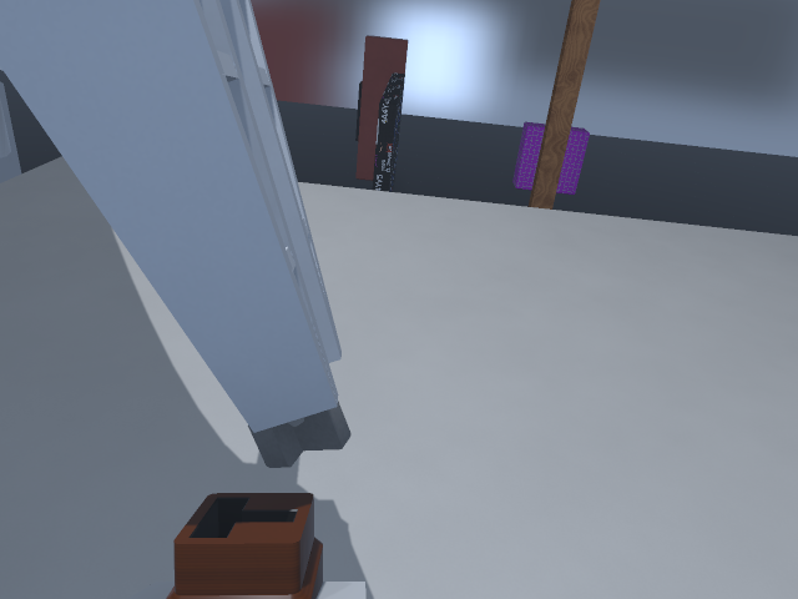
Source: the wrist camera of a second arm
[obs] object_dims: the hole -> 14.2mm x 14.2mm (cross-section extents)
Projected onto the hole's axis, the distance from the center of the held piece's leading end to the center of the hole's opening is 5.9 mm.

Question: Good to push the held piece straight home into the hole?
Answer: No. Swing the held piece's tail end 20° right and 12° away from the camera, pivoting on its tip. Roll it 25° counterclockwise, as seen from its tail end. Move the held piece 11 mm left and 16 mm towards the camera. Then slide it straight in.
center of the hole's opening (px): [250, 515]
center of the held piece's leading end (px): [316, 444]
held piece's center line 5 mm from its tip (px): [307, 422]
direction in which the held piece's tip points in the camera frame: [0.30, 0.90, 0.31]
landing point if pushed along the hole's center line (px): [316, 475]
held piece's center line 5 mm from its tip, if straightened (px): [316, 418]
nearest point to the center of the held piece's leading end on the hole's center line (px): [249, 479]
